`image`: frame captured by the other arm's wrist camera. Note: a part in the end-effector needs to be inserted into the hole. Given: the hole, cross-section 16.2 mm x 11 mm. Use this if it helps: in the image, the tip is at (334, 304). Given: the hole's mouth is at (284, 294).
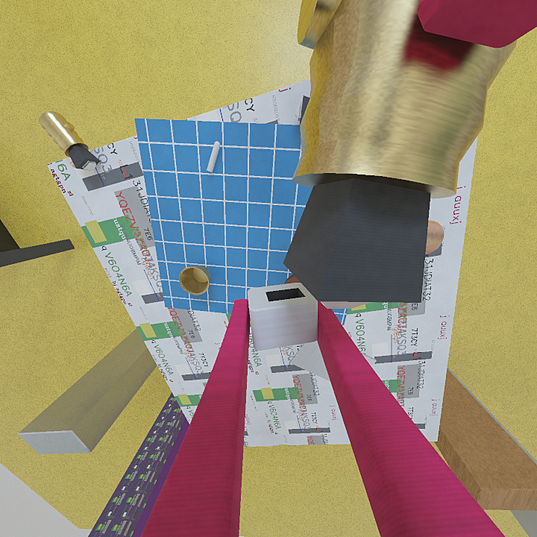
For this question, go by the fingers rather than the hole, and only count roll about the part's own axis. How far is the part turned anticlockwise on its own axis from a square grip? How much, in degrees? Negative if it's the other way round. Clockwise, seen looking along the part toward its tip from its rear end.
9

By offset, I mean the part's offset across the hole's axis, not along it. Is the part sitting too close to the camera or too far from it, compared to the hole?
Too close

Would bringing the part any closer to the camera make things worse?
Yes

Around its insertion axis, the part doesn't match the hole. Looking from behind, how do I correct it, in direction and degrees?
Clockwise by 4°
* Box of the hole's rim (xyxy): [265, 287, 305, 301]
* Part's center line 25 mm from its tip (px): (360, 205)
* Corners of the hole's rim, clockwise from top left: (265, 292), (298, 287), (305, 296), (268, 301)
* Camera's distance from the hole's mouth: 8.7 cm
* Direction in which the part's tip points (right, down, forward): [-0.13, 0.94, 0.30]
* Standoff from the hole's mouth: 11.0 mm
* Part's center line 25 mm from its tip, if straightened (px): (335, 205)
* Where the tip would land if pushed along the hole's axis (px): (333, 340)
